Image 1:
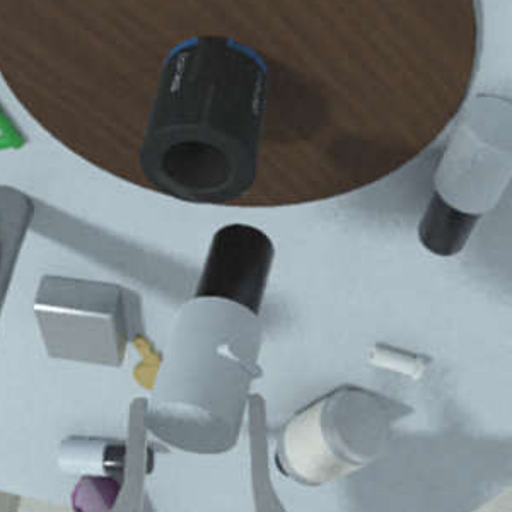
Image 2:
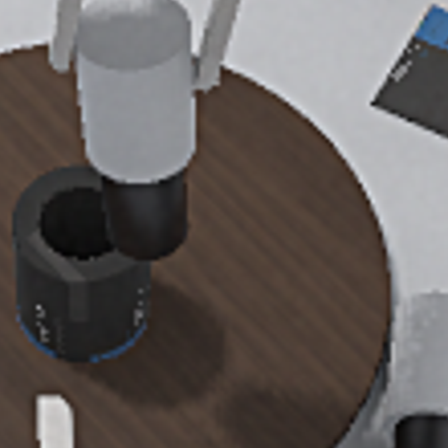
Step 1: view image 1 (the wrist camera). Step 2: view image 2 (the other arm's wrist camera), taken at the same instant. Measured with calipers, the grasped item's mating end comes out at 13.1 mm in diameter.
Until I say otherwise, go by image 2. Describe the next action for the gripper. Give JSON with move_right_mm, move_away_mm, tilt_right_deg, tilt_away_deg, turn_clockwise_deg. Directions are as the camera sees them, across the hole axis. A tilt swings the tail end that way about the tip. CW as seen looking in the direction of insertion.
{"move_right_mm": -10.8, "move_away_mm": 9.4, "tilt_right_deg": 5, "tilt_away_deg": -7, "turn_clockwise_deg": 0}
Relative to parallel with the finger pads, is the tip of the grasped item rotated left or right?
right
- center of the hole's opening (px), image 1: (196, 167)
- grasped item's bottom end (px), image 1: (243, 245)
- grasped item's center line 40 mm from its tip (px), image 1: (196, 408)
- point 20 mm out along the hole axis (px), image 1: (180, 245)
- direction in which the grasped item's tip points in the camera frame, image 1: [0.21, -0.75, 0.62]
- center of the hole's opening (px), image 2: (82, 221)
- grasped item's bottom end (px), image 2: (148, 231)
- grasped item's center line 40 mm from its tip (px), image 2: (133, 51)
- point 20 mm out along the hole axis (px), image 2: (82, 152)
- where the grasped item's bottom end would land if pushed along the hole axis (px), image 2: (145, 270)
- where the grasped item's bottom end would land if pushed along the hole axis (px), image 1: (250, 200)
